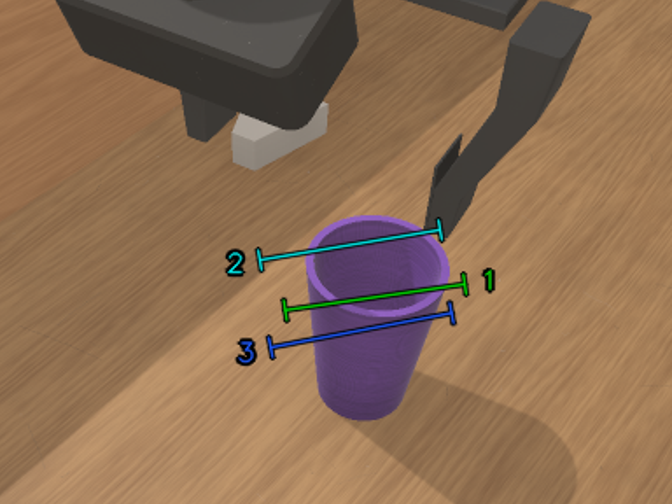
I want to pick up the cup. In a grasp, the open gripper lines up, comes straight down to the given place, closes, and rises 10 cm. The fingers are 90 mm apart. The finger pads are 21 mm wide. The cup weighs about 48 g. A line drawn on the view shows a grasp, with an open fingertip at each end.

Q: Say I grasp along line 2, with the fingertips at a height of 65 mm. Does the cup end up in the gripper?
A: No.
